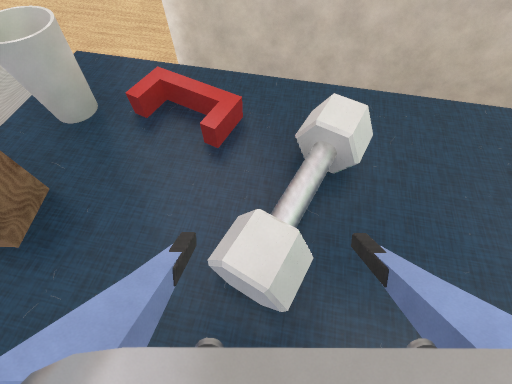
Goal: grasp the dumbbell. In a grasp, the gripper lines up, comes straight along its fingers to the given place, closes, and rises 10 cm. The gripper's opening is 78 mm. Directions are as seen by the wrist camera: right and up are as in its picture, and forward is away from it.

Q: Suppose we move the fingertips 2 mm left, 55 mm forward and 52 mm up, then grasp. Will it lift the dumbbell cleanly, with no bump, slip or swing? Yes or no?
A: No

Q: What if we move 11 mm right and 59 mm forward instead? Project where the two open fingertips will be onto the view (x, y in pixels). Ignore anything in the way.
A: (230, 224) and (336, 224)

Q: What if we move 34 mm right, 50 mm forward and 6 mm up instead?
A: (261, 217) and (372, 218)

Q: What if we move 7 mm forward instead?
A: (199, 236) and (346, 237)

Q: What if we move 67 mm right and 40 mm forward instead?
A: (312, 227) and (430, 228)
